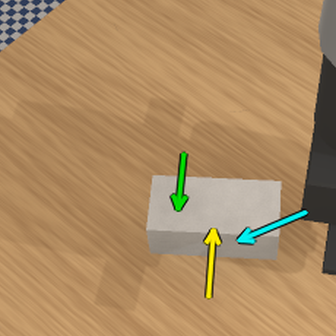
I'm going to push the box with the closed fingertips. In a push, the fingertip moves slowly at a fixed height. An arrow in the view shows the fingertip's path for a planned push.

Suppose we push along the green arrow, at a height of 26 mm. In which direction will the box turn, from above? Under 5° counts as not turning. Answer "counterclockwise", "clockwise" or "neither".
counterclockwise
